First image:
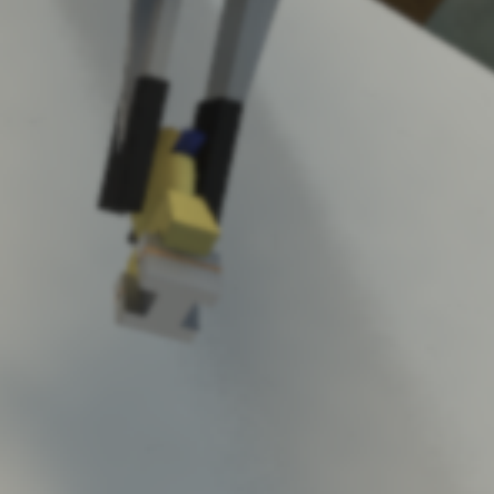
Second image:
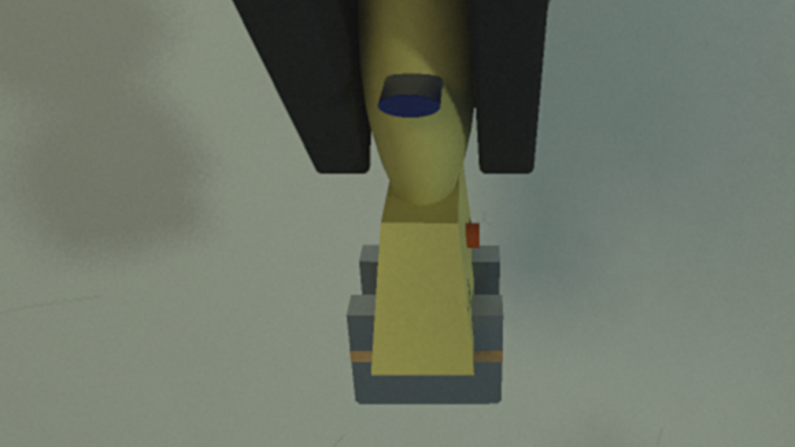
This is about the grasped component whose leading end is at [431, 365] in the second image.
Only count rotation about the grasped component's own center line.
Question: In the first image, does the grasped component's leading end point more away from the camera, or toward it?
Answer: toward

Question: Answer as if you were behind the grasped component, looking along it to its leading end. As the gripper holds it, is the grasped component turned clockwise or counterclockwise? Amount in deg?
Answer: counterclockwise, 2°

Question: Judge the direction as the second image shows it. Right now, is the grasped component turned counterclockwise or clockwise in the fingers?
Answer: counterclockwise

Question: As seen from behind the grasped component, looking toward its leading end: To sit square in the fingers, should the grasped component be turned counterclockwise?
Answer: no

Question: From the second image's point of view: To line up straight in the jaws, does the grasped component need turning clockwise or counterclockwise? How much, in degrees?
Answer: clockwise, 2°
